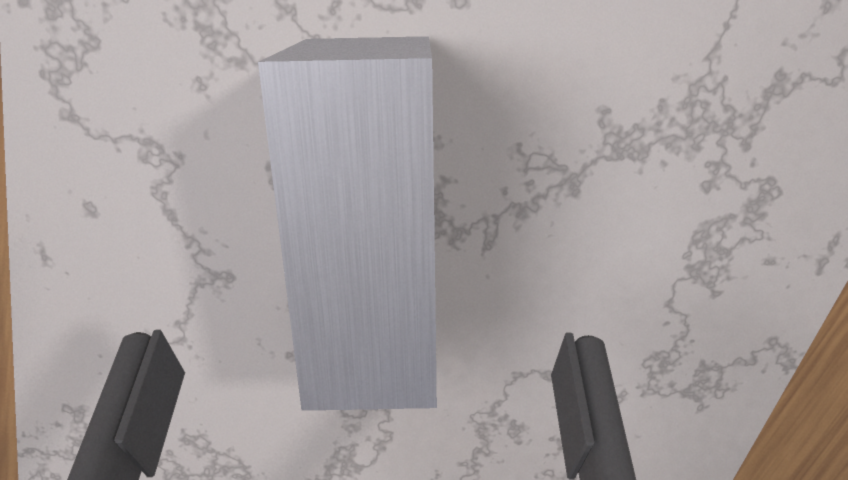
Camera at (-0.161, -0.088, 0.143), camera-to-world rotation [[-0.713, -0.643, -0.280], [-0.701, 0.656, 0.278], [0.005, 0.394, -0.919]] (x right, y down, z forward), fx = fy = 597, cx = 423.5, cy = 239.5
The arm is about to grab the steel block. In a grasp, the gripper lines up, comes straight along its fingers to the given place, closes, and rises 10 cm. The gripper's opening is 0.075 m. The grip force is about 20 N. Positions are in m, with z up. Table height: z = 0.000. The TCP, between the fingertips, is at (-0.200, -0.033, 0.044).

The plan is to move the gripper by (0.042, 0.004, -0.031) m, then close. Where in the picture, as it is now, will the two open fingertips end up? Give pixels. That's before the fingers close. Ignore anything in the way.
(60, 173) and (393, 176)

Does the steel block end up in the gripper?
No.

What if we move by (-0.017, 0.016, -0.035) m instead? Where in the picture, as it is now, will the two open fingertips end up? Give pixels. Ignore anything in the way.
(240, 350) and (522, 351)

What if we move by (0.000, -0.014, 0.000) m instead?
(216, 307) and (612, 310)
